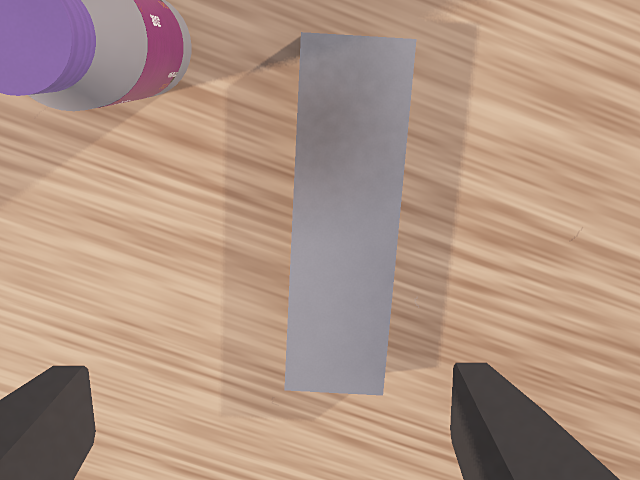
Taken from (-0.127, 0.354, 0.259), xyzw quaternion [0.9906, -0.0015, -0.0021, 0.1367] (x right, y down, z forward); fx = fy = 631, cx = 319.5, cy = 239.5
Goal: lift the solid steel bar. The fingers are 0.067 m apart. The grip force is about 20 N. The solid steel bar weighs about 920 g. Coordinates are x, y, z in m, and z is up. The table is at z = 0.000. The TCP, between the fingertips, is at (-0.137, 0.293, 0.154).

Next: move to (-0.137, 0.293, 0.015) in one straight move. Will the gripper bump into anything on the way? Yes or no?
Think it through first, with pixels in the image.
Path of the gripper's tip: (271, 399) to (298, 219)
Height above the table: 0.154 m to 0.015 m
After 0.135 m, a finger hits the solid steel bar at (384, 205).
Answer: Yes
